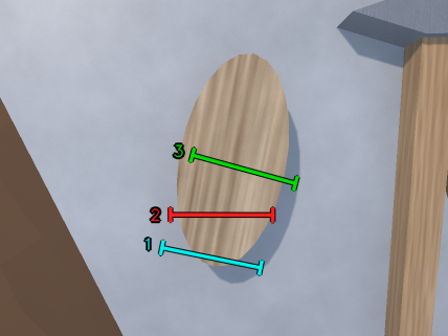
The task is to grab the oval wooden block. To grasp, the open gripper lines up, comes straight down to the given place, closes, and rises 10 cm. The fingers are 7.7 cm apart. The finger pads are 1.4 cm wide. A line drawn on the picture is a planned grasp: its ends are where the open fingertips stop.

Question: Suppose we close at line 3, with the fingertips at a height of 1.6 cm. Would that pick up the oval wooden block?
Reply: No.
